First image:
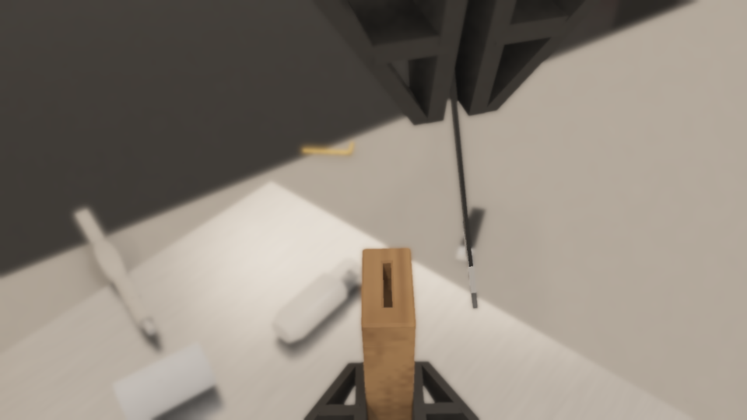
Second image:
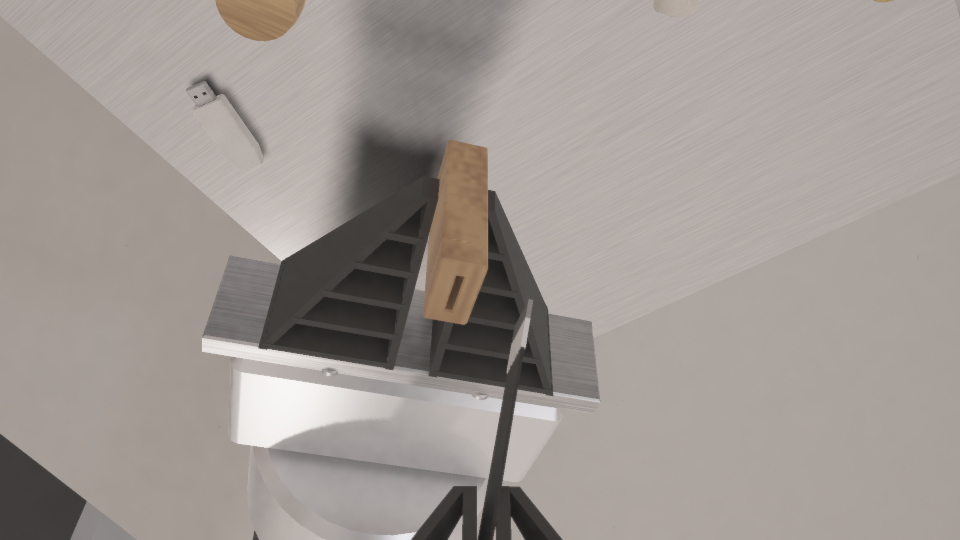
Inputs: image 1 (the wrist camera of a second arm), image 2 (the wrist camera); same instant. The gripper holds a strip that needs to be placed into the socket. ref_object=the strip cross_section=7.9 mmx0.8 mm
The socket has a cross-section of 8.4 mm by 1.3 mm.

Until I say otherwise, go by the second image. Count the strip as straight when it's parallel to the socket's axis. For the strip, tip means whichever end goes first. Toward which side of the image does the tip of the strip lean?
Right
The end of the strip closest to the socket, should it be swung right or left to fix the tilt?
It should be swung left.
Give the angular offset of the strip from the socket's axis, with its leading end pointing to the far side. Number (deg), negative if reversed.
-1
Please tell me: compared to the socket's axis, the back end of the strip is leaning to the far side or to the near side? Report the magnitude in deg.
far side, 1°
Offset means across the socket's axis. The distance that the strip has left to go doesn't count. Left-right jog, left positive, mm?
12 mm
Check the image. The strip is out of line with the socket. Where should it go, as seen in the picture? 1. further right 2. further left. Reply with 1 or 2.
2
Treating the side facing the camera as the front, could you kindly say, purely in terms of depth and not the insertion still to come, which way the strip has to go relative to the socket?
Toward the front
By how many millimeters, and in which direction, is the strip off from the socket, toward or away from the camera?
4 mm away from the camera
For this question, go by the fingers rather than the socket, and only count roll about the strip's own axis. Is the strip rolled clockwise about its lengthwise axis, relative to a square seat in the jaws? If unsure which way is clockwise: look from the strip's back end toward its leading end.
yes
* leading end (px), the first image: (472, 285)
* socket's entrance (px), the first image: (387, 283)
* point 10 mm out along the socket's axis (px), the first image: (386, 236)
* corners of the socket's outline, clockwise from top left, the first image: (382, 261), (391, 261), (392, 306), (383, 306)
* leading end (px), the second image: (523, 313)
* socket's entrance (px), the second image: (454, 294)
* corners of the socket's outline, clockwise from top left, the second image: (456, 276), (464, 278), (452, 311), (444, 310)
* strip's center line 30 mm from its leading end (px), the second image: (496, 473)
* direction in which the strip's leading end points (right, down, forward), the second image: [0.17, -0.70, 0.69]
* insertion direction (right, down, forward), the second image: [0.00, -0.70, 0.71]
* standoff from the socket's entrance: 0 mm
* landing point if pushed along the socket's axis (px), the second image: (523, 311)
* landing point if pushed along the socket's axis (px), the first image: (471, 287)
